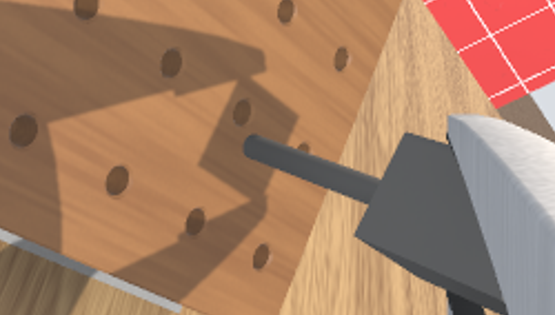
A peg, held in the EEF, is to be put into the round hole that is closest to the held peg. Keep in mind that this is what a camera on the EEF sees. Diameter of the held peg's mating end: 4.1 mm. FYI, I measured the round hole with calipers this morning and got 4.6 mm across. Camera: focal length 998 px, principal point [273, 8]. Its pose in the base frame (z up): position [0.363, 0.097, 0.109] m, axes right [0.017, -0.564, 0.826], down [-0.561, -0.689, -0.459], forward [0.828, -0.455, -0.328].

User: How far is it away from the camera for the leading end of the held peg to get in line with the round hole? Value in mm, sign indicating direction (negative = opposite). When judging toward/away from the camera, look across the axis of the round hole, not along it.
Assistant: 1

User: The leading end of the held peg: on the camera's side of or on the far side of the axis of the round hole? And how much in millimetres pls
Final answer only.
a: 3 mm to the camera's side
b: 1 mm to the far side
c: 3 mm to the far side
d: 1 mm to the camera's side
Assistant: d

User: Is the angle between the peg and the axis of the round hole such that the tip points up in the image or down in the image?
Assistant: Up

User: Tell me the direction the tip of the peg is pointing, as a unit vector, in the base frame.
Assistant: [0.70, 0.06, -0.71]

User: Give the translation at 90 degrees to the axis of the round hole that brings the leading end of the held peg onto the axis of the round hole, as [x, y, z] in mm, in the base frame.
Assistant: [3.7, 1.5, 3.2]

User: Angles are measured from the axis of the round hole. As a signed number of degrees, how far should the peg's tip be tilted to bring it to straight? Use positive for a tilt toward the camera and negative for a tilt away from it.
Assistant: +11°

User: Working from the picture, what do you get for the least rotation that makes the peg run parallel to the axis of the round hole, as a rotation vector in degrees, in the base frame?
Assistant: [6, 8, 6]

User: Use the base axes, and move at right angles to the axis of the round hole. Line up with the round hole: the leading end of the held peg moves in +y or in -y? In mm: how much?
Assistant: +y, 1 mm
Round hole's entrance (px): [244, 113]
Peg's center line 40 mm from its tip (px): [424, 210]
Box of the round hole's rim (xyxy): [235, 100, 253, 126]
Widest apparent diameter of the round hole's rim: 27 px
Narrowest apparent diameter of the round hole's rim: 17 px
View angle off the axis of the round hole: 49 degrees
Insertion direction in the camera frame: [-0.75, -0.11, 0.65]
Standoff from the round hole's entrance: 4 mm
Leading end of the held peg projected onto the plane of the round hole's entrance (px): [233, 140]
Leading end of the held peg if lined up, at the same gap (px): [262, 117]
